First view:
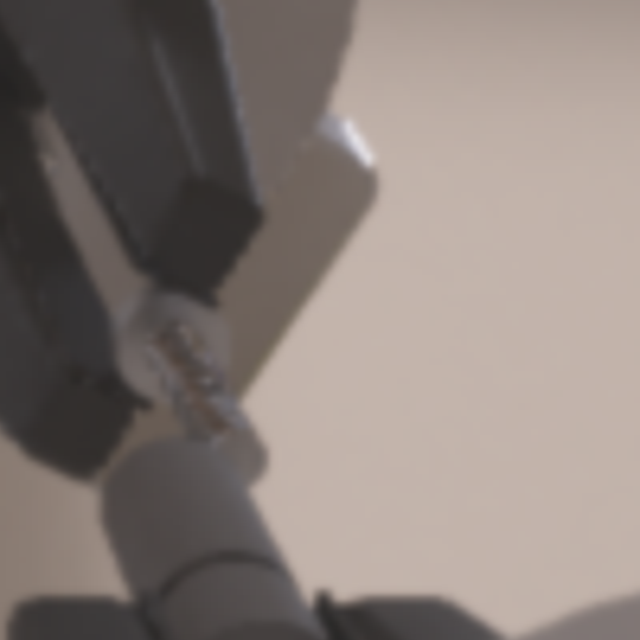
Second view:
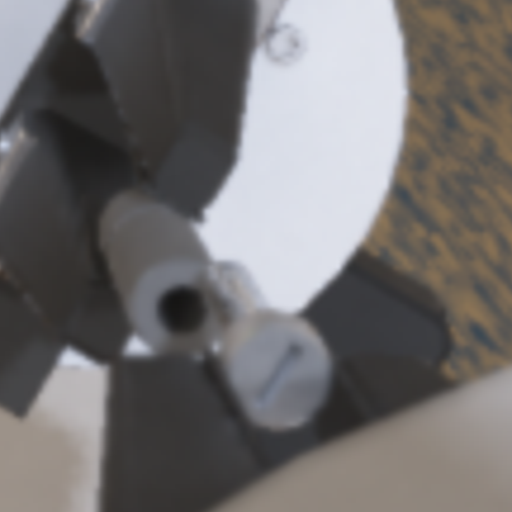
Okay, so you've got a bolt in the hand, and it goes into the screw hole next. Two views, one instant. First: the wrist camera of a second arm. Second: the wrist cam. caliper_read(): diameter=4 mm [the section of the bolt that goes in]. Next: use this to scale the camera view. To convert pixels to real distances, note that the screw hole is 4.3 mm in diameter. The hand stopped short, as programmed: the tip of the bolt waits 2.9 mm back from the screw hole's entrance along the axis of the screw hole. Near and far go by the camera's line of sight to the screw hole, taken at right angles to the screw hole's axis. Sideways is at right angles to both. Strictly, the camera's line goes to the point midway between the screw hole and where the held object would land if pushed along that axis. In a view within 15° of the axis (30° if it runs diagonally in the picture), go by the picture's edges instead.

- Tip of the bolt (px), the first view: [237, 462]
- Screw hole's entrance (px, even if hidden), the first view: [171, 502]
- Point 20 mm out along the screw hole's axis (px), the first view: [110, 370]
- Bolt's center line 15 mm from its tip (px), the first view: [189, 375]
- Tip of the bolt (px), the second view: [228, 282]
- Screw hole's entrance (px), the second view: [181, 310]
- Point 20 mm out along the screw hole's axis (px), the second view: [224, 399]
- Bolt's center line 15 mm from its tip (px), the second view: [258, 338]
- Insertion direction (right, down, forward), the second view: [0.01, -0.13, 0.99]
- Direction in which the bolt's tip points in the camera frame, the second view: [0.04, -0.09, 0.99]
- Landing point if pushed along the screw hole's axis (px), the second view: [221, 271]
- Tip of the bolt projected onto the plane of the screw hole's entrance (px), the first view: [248, 483]

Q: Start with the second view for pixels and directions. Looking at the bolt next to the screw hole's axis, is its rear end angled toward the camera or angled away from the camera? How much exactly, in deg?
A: Toward, 3°

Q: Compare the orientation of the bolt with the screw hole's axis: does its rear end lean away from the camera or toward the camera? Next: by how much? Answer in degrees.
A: Toward, 3°

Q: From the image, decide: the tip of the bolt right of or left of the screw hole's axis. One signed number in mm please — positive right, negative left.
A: +4.4

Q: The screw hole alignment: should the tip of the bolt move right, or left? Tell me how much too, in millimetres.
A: Left, 4.4 mm

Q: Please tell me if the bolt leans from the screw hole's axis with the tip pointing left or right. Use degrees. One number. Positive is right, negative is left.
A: +1

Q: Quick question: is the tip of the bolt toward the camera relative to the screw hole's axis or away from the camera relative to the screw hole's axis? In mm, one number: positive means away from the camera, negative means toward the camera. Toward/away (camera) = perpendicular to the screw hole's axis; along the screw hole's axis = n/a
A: -1.4

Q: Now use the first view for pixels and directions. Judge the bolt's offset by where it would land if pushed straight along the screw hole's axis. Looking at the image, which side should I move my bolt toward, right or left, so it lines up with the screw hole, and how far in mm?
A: Left, 4.5 mm

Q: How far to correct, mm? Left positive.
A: 4.5 mm
